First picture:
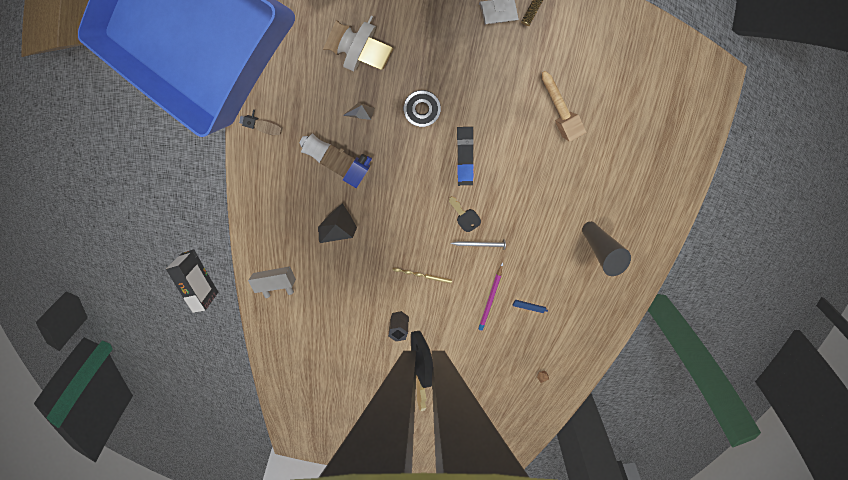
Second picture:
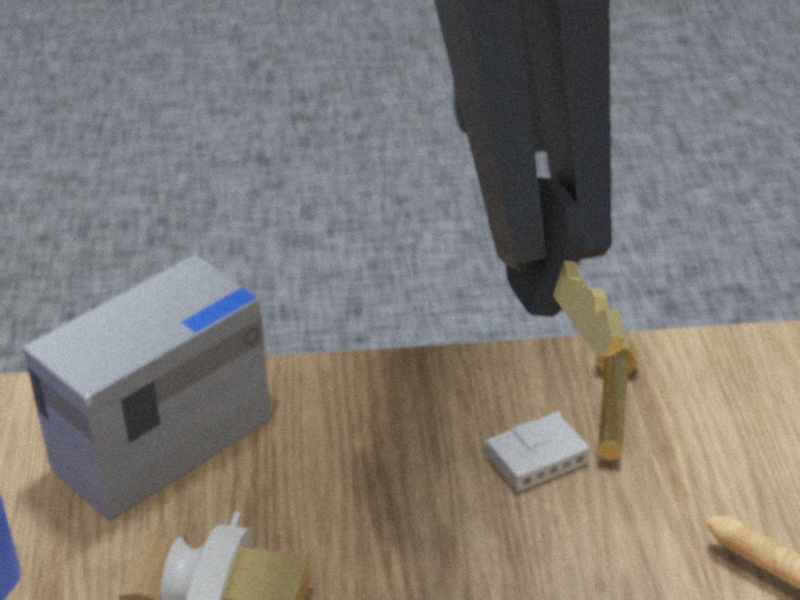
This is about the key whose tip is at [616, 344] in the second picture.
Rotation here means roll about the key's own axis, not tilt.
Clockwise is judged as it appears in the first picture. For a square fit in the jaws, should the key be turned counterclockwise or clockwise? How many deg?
Clockwise, 17 deg
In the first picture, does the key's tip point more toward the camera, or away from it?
Away
